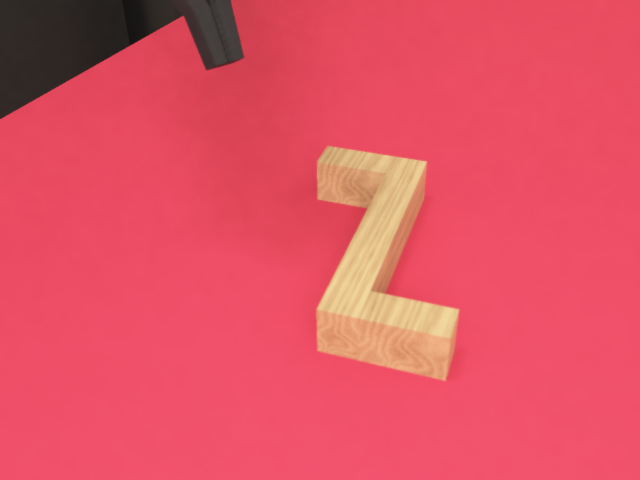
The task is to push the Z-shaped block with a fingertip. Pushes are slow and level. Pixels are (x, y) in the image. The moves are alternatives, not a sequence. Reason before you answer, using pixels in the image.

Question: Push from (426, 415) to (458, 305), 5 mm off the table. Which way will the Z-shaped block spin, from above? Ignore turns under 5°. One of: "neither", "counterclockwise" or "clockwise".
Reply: Center of mass: (378, 246)
Looking along the push, its line passes 45 mm right of the center of mass.
Pushing on the right turns it counterclockwise.
Answer: counterclockwise

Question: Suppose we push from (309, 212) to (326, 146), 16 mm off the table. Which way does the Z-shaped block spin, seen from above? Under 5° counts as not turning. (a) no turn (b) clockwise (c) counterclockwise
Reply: Center of mass: (378, 246)
Looking along the push, its line passes 36 mm left of the center of mass.
Pushing on the left turns it clockwise.
Answer: b
